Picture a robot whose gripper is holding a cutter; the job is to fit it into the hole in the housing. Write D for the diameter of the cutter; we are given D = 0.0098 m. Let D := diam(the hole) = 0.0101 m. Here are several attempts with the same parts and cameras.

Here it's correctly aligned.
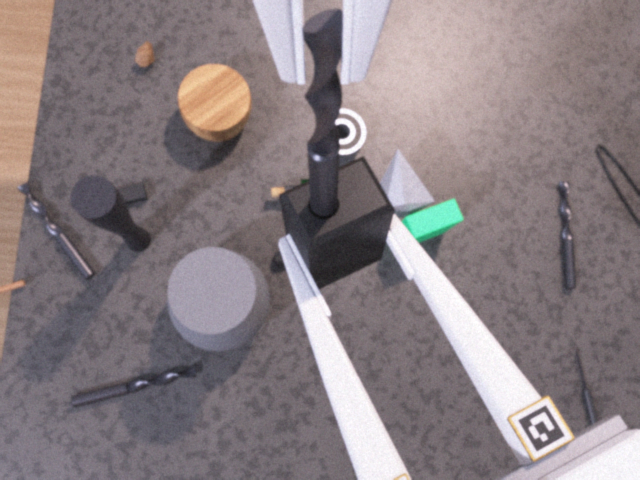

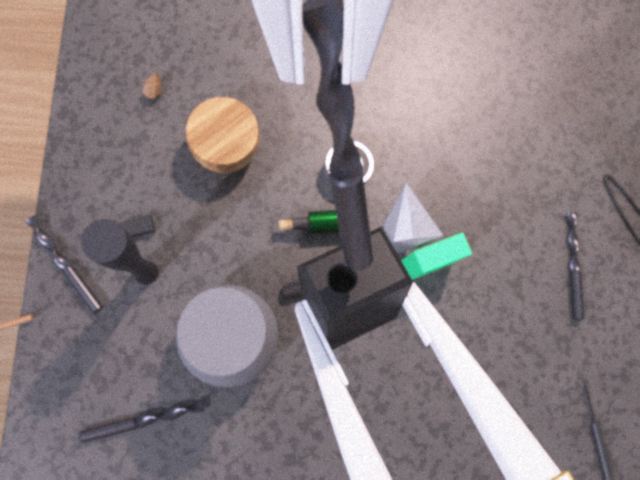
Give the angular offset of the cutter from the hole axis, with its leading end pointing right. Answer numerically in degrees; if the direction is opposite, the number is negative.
+10
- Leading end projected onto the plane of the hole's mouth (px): (357, 271)

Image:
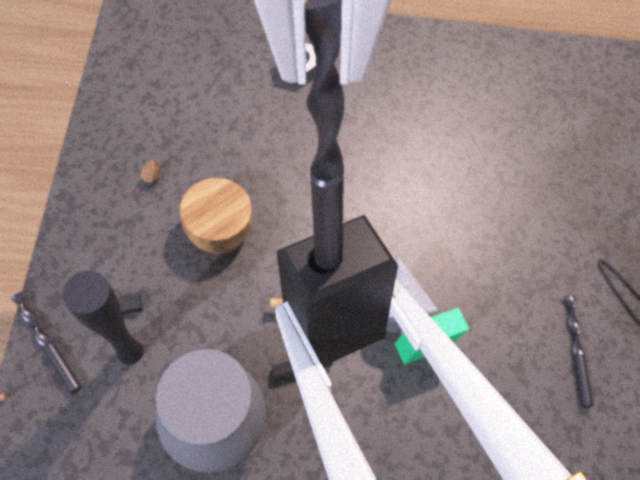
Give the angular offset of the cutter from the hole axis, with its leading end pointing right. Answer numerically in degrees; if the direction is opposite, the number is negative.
+1
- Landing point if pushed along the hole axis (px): (329, 259)

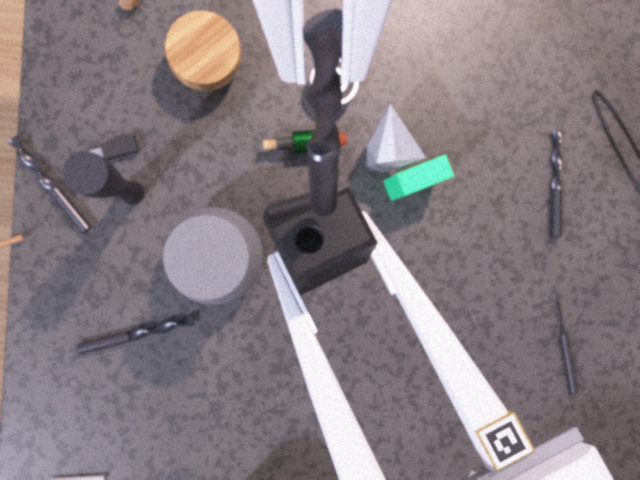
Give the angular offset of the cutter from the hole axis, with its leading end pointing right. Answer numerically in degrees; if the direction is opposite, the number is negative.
0
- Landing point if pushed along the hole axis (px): (323, 211)

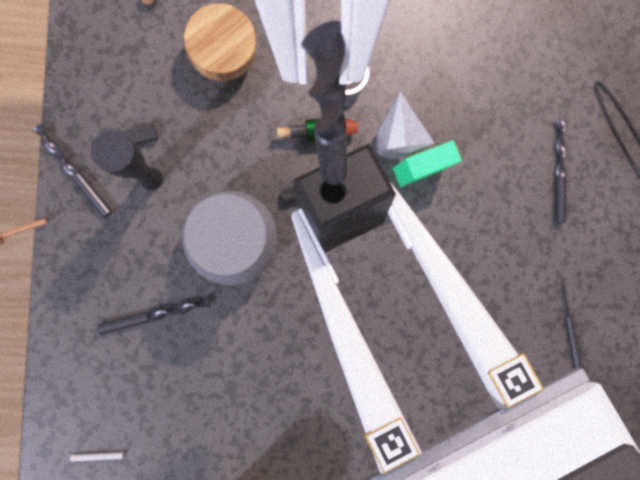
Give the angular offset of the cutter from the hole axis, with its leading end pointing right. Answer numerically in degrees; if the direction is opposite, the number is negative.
+2
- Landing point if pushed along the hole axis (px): (333, 190)

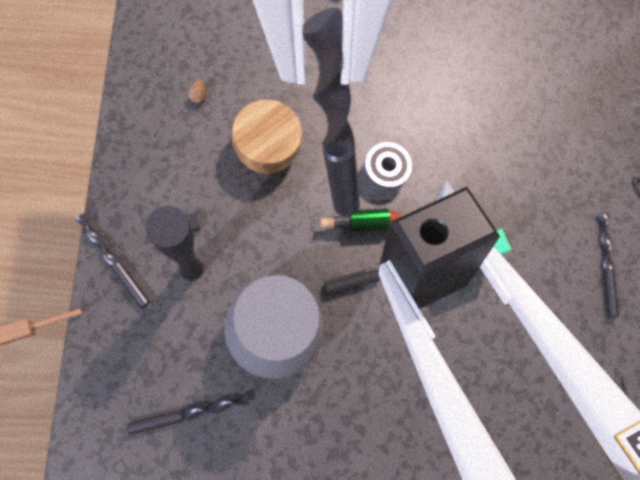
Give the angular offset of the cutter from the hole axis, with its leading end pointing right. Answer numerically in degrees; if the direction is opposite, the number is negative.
+4
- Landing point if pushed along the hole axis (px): (345, 224)

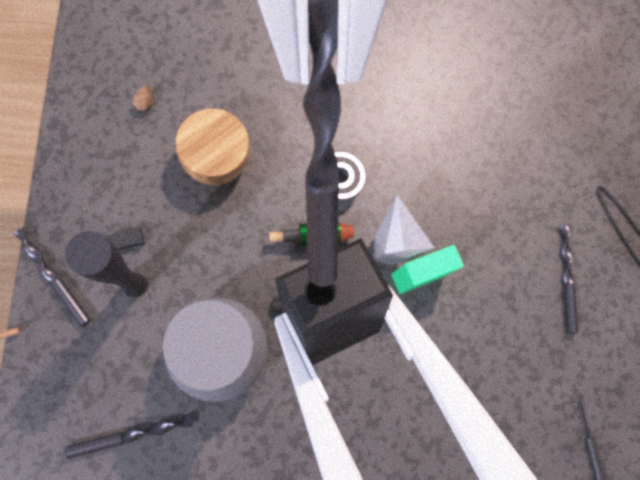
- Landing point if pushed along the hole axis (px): (322, 286)

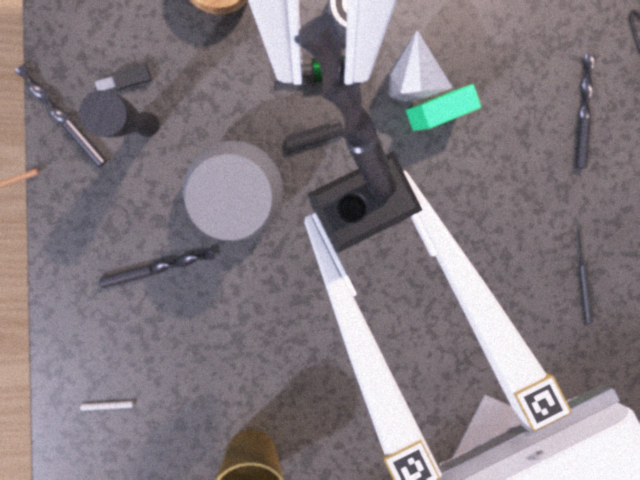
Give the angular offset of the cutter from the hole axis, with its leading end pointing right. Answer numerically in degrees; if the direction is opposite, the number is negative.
+14
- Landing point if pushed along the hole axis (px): (382, 188)
